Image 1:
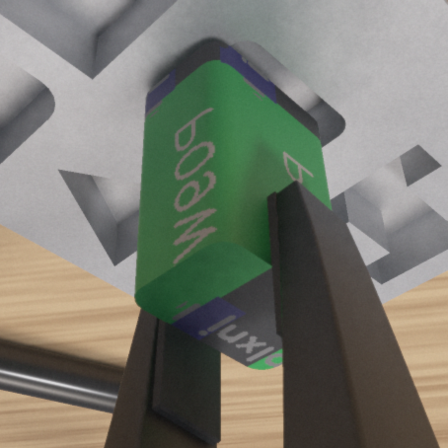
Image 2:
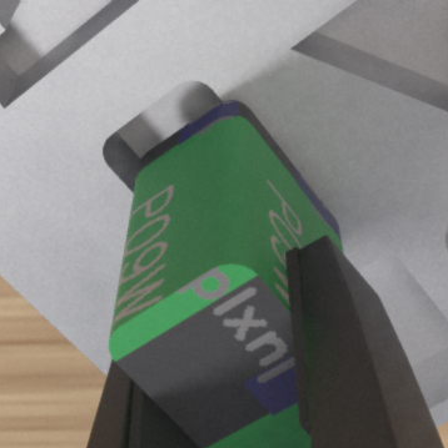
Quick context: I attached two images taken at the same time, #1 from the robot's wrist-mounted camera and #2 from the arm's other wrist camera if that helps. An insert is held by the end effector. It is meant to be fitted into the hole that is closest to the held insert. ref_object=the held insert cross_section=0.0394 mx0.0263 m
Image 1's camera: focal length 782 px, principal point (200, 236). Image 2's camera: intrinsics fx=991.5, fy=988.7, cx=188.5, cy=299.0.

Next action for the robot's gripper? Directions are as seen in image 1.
Shift the insert 7.0 mm to the right and 2.4 mm away from the viewer. Then push it straight in.
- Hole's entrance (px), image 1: (262, 112)
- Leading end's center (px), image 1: (233, 114)
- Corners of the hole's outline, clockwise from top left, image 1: (167, 99), (246, 32), (353, 126), (275, 179)
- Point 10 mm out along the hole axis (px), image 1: (264, 140)
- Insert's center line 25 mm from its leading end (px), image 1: (237, 187)
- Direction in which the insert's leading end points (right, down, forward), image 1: [-0.01, -0.75, 0.66]
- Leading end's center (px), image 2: (240, 201)
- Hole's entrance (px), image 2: (206, 182)
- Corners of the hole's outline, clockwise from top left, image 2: (92, 148), (196, 70), (316, 215), (214, 281)
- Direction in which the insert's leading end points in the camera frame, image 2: [0.03, -0.56, 0.83]
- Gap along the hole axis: 2.7 mm
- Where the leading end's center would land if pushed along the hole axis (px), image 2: (239, 194)
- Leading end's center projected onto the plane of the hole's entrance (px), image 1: (233, 107)
